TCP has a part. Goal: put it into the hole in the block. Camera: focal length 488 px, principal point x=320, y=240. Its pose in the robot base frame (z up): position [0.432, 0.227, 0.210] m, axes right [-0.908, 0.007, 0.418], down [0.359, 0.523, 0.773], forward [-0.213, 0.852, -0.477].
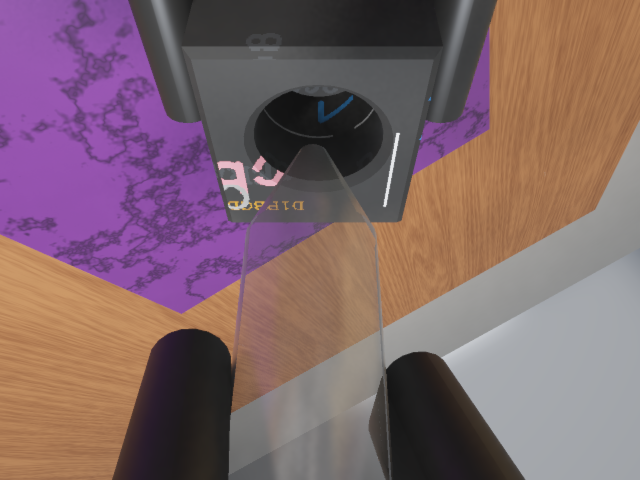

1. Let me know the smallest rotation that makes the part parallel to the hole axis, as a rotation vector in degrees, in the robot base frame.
[0, 0, 0]
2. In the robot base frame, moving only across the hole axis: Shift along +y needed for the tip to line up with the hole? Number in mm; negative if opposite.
0
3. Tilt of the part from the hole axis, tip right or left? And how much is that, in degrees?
0°
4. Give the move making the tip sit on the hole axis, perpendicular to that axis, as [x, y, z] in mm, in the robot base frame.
[-1.0, 0.3, 0.5]
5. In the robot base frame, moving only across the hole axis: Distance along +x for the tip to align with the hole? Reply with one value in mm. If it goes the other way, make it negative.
-1
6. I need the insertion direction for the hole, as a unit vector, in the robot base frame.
[-0.42, 0.03, -0.91]
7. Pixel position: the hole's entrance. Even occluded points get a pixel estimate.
x=318, y=145
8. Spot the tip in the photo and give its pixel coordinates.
x=313, y=154
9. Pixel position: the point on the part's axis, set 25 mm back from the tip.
x=310, y=258
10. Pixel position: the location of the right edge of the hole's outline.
x=383, y=146
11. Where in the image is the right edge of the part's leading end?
x=327, y=154
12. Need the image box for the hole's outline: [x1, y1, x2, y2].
[253, 93, 383, 186]
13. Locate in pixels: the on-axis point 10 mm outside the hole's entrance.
x=318, y=182
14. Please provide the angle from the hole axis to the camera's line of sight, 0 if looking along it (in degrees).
46
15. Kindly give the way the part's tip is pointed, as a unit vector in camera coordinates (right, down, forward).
[0.01, -0.83, 0.55]
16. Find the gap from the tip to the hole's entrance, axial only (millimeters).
3
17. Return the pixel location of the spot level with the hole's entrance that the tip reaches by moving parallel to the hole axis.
x=313, y=144
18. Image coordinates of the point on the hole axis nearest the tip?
x=318, y=155
